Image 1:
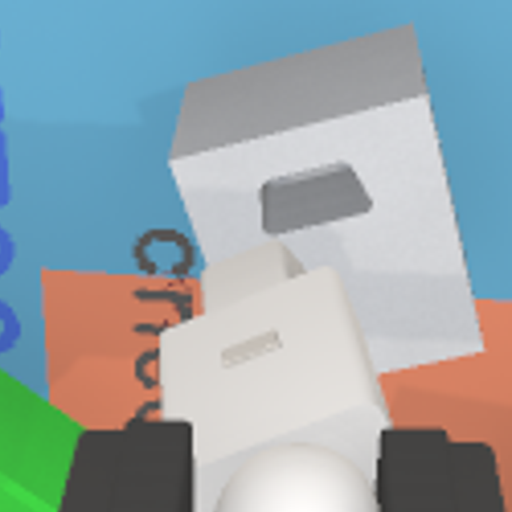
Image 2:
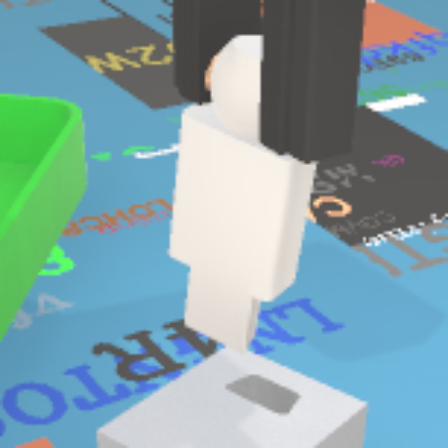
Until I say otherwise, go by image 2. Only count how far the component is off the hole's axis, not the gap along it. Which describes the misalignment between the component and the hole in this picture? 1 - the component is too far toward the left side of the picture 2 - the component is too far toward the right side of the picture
1
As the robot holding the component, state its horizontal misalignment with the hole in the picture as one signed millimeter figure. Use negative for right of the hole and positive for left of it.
+8 mm
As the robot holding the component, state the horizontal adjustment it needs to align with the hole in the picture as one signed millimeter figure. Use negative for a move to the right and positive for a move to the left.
-8 mm
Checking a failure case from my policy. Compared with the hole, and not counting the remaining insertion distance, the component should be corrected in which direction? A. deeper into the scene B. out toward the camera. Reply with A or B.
B
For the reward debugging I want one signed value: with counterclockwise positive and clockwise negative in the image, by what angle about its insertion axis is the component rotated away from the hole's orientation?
5.7°
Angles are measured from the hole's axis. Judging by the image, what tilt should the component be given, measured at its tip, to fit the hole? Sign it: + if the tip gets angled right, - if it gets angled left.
6.3°
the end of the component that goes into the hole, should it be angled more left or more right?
right
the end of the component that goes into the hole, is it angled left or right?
left
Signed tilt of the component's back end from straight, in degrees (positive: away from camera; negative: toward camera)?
-4.8°
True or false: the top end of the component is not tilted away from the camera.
True
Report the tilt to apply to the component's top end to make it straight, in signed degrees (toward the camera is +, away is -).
-4.8°
